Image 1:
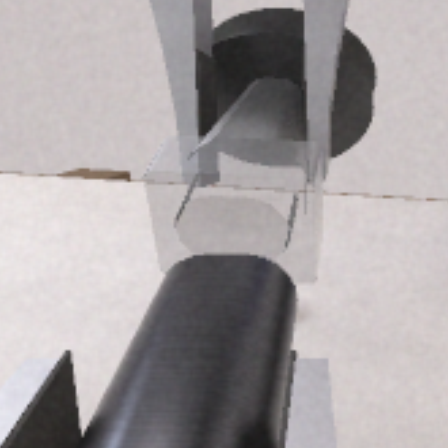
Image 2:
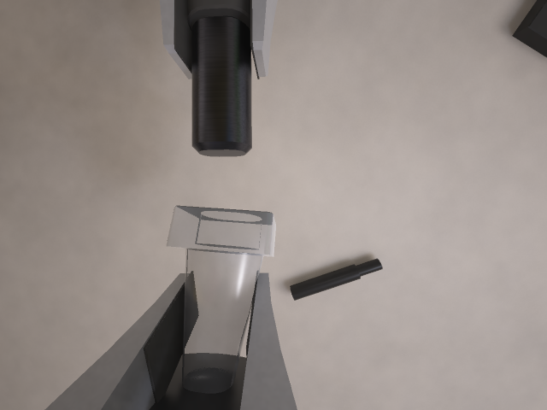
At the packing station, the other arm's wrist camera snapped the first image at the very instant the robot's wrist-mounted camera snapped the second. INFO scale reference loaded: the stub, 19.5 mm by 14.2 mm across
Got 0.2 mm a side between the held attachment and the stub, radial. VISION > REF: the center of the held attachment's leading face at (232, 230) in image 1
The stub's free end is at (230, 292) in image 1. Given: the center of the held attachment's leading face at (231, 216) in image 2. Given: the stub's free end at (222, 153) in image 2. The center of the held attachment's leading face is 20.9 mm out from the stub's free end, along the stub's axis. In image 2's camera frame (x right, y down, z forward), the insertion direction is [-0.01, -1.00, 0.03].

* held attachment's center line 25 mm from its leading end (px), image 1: (259, 151)
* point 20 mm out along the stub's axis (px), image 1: (249, 233)
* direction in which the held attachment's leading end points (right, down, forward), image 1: [-0.08, 0.51, -0.85]
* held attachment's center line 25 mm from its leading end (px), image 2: (220, 299)
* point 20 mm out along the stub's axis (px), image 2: (222, 214)
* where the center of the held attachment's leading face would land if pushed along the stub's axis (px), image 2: (231, 153)
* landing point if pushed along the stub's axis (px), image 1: (210, 292)

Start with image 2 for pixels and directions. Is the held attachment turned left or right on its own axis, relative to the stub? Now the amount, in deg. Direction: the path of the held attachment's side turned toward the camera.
left, 1 degree

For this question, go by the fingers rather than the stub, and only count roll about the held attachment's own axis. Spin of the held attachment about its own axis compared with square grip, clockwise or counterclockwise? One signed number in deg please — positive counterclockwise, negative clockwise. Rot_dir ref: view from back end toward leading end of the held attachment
2

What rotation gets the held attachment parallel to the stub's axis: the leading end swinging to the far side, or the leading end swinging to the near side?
near side

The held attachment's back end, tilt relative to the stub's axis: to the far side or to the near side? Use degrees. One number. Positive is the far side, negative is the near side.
-13

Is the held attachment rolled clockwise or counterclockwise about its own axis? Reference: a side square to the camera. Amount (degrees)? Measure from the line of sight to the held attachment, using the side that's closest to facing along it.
counterclockwise, 15 degrees

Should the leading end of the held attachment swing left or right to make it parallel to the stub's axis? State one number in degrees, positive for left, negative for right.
8

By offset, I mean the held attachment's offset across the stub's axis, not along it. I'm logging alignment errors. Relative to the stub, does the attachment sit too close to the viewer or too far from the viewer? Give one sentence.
It sits too close to the viewer.

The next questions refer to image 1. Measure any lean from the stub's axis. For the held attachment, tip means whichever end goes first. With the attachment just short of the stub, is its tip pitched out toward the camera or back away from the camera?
Back away from the camera
